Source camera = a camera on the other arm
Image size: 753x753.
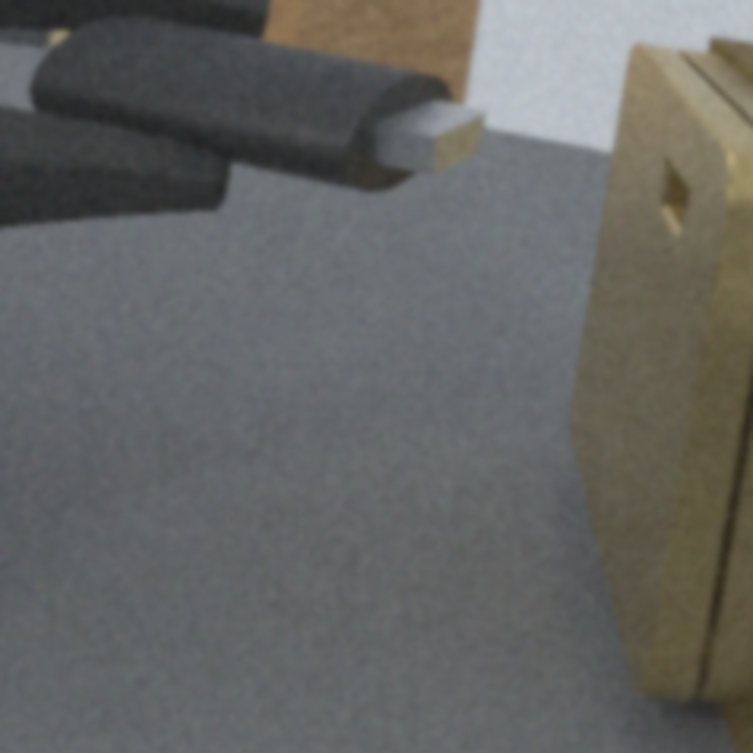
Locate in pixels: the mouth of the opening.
(673, 197)

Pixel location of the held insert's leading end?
(459, 143)

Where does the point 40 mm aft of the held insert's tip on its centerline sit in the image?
(146, 77)

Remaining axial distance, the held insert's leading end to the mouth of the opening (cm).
2.67 cm

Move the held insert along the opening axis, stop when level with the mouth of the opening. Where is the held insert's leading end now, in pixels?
(686, 171)

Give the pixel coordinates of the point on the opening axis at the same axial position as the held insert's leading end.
(452, 171)

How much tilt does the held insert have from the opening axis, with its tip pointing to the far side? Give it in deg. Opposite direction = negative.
-23

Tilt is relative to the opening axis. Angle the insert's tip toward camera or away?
away

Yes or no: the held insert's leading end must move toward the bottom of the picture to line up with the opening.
Yes

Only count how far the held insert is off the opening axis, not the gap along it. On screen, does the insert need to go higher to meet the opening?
No

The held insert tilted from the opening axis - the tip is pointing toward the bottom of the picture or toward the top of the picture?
Down

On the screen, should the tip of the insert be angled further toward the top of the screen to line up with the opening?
Yes

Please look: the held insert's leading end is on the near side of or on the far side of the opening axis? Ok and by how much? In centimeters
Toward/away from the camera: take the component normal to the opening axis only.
Near side, 0.57 cm

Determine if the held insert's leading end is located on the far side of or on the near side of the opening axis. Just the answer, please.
Near side
